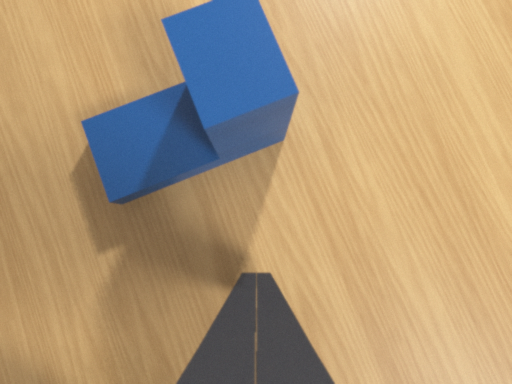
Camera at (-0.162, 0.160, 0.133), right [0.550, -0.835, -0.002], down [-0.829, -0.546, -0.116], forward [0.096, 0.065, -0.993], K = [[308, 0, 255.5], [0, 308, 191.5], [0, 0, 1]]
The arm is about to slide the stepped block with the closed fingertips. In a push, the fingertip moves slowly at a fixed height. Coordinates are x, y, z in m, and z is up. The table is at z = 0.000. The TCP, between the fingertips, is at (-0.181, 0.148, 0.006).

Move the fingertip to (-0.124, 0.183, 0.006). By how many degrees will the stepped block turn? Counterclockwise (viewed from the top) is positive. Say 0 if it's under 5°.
21

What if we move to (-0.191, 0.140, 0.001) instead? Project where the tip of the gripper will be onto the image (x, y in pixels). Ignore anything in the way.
(257, 314)

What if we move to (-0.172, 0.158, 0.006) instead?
(246, 251)
